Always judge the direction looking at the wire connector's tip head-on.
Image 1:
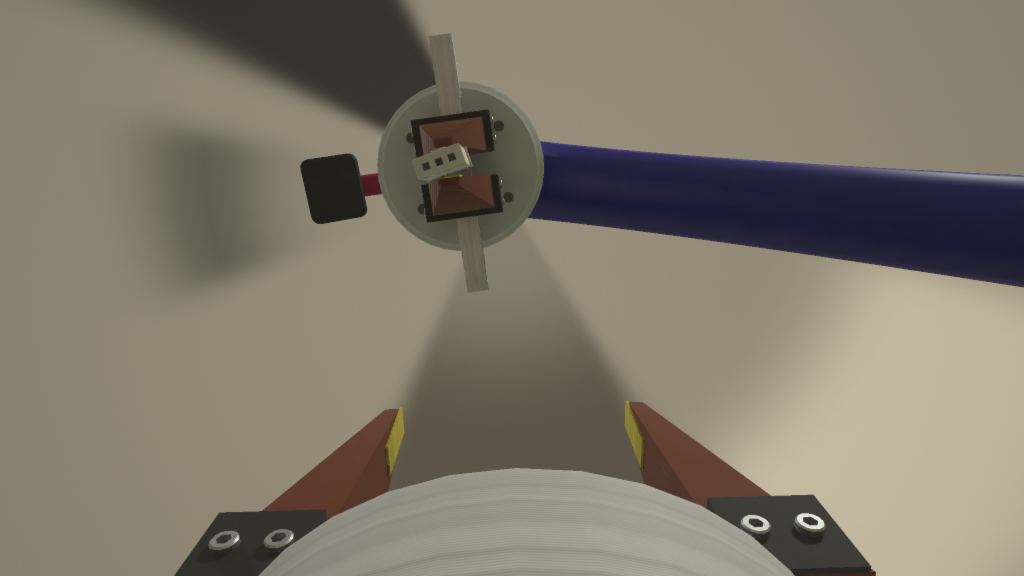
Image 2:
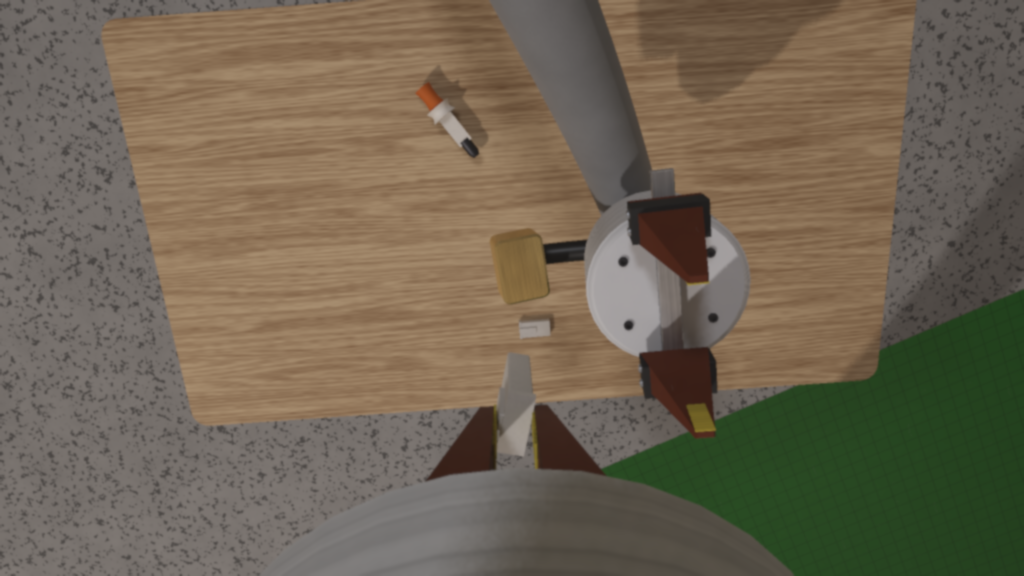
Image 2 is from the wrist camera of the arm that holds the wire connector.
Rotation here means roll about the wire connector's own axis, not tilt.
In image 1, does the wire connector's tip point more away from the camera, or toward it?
toward

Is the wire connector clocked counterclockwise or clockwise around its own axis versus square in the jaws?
counterclockwise

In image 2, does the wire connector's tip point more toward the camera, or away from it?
away
